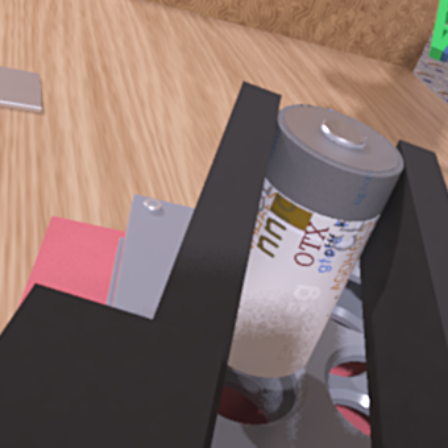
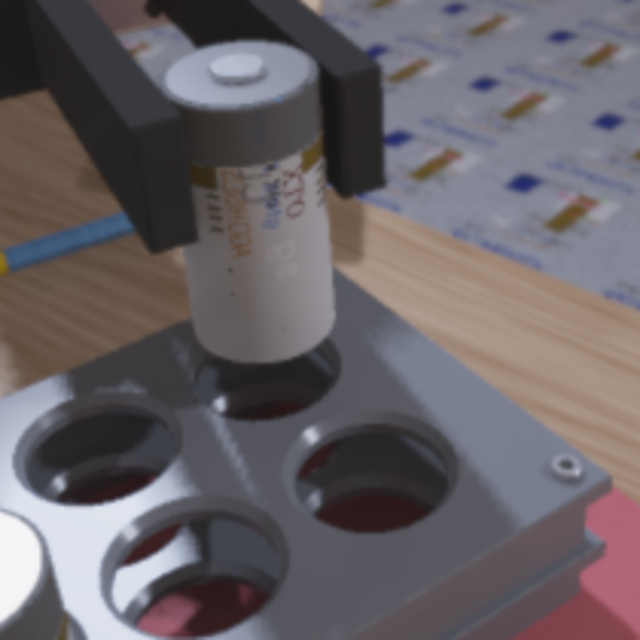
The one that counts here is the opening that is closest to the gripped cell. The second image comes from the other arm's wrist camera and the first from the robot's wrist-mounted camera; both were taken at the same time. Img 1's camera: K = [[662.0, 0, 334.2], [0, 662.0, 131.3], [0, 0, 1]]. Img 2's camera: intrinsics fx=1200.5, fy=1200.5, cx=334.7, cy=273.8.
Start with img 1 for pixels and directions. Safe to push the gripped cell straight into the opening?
No. Move the gripped cell 1.4 mm right. Then slide it straight in.
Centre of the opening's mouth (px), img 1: (245, 369)
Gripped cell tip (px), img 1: (255, 332)
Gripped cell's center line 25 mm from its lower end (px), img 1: (295, 241)
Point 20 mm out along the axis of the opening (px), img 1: (276, 301)
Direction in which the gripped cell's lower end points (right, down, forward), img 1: [-0.37, 0.85, 0.36]
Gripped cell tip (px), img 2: (264, 320)
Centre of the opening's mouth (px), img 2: (262, 368)
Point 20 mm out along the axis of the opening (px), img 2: (252, 282)
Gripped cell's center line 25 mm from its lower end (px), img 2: (252, 205)
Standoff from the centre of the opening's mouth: 10.7 mm
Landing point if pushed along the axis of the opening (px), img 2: (269, 365)
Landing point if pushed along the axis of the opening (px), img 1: (239, 367)
